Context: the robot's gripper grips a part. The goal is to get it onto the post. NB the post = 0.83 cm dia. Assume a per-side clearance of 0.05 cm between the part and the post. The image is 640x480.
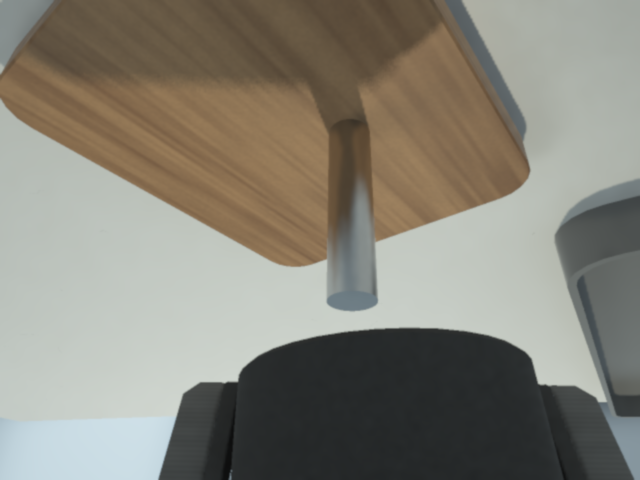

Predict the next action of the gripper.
Swing the part's back end 2 degrees left, pivoting on its leading end. Shift the part 3.9 mm left and 2.0 mm farther from the camera. Then guide it straight on.
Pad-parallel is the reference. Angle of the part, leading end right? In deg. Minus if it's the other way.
-2
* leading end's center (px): [380, 374]
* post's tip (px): [352, 301]
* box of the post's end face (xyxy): [326, 290, 378, 311]
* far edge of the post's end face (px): [353, 311]
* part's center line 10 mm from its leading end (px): [387, 452]
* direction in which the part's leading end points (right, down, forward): [-0.02, -0.85, 0.52]
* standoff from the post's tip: 12.0 mm
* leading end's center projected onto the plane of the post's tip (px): [377, 295]
